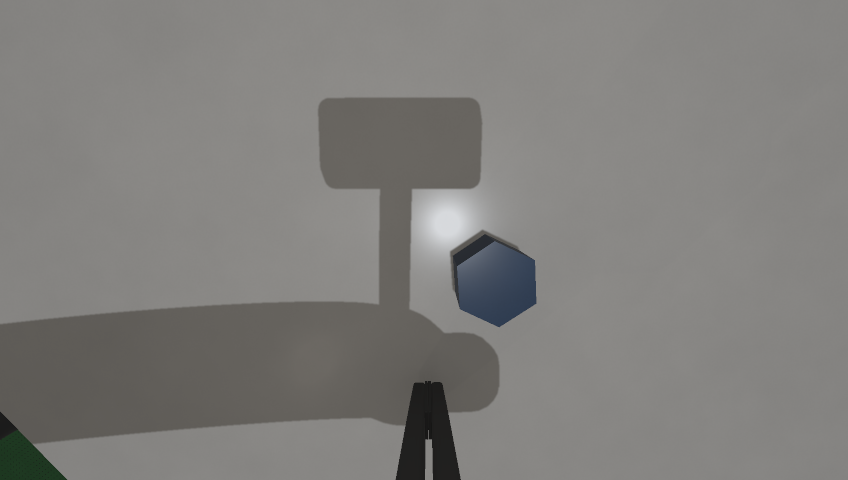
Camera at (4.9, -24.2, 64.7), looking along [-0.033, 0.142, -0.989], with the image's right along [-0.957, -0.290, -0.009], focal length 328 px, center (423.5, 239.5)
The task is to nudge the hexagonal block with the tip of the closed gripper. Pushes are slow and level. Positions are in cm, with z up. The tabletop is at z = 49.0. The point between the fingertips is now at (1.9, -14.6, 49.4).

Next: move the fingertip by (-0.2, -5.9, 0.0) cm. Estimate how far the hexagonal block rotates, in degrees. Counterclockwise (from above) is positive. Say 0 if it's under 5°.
-14

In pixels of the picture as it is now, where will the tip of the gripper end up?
(467, 286)

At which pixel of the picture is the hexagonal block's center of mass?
(491, 278)

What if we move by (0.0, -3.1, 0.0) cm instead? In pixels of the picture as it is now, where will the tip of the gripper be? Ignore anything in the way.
(446, 337)

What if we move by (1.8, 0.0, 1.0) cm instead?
(391, 395)

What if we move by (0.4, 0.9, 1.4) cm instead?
(414, 425)

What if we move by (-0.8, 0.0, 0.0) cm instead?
(442, 397)
